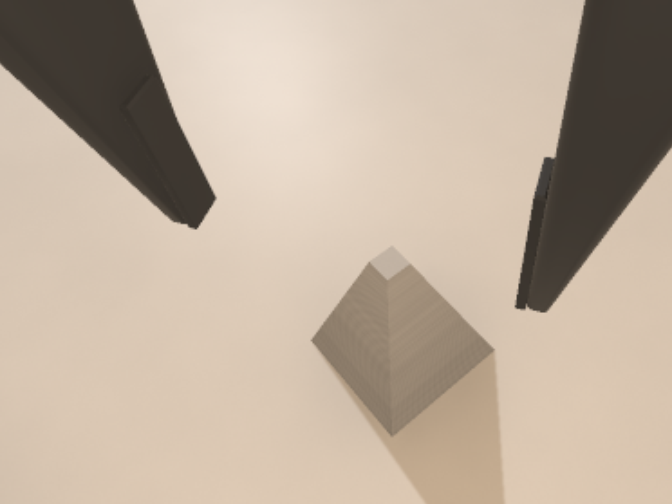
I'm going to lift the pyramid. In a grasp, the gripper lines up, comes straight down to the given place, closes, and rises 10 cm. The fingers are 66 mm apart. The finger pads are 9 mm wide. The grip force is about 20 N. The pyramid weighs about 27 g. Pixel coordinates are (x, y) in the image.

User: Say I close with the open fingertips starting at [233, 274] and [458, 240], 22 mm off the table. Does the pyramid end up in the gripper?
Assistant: No.
